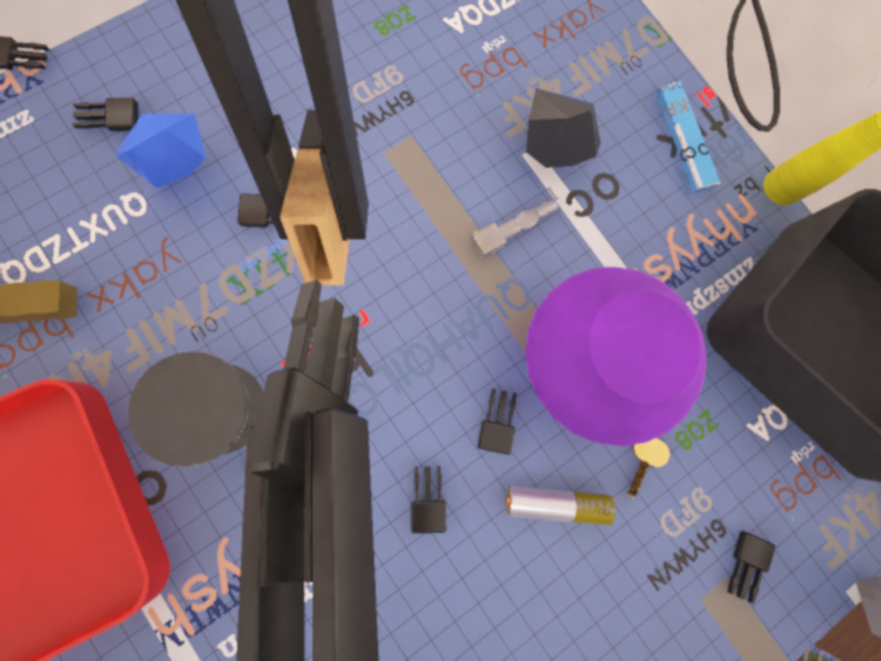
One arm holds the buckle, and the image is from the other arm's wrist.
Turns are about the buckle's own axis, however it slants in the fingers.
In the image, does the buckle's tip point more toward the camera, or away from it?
Away

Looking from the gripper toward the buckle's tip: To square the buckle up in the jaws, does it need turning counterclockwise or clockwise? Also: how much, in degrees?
0.0 deg
